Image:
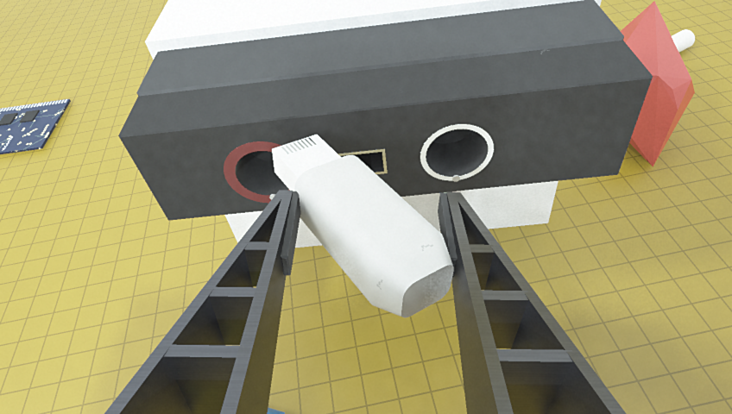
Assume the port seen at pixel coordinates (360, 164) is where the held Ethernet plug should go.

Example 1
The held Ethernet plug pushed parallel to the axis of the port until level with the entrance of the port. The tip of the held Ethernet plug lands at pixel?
(296, 139)

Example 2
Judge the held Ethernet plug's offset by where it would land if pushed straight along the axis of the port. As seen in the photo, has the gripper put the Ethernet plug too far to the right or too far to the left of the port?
It has put it too far to the left.

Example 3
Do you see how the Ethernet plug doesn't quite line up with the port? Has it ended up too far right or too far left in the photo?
It's ended up too far left.

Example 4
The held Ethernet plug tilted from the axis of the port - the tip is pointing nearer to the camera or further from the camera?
Further

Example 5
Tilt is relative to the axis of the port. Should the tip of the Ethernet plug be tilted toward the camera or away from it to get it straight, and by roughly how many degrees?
Toward the camera, 6°

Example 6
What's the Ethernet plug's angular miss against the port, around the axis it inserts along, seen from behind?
9 degrees clockwise

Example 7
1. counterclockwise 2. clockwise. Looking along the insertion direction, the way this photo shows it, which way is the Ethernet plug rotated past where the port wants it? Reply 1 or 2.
2

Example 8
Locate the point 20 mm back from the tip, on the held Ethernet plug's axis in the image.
(339, 198)

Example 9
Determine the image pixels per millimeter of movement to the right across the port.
3.9

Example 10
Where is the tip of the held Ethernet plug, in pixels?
(295, 152)

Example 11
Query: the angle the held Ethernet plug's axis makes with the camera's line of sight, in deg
42°

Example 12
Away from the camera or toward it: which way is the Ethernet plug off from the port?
toward

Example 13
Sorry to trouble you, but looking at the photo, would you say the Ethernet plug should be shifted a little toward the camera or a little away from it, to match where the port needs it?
away

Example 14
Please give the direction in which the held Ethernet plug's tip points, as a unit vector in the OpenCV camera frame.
[-0.55, -0.56, 0.62]

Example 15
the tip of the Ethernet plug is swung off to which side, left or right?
left

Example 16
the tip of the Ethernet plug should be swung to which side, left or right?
right
